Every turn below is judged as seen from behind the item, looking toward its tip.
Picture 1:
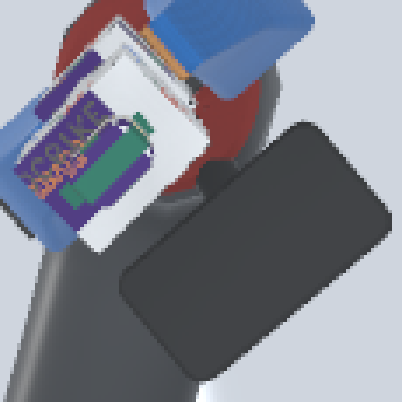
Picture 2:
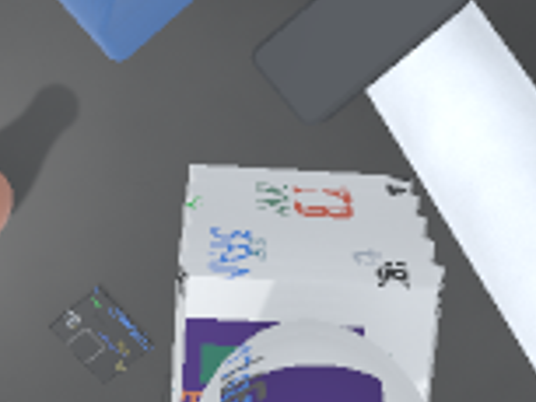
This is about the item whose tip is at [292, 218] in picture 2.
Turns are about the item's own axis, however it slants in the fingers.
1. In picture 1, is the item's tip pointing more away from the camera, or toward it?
Toward
